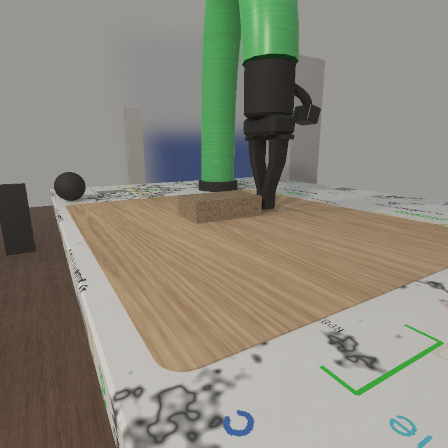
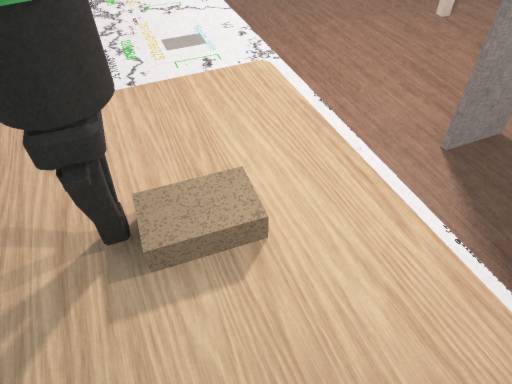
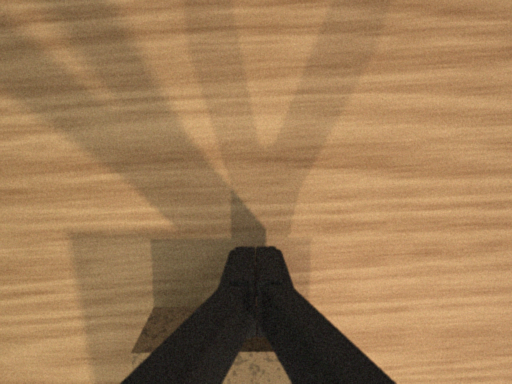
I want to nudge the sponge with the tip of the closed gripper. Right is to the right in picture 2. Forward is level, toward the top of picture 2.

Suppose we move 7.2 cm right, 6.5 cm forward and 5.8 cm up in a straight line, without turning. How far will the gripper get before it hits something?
About 1.3 cm
